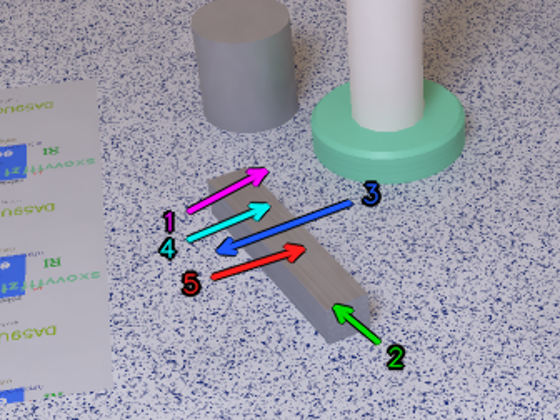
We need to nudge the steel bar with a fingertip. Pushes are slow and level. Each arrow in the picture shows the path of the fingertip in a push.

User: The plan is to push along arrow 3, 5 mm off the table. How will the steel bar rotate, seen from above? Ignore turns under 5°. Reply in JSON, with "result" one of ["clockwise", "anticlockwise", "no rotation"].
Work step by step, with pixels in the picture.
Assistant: The push goes from [349, 203] to [219, 250].
In the picture, it goes mostly left.
The center of mass is at [285, 251]. Projected to the push's height, it's at [286, 261].
The push's line passes above the center of mass.
Pushing left, above the center of mass, turns it counterclockwise.
Answer: {"result": "anticlockwise"}
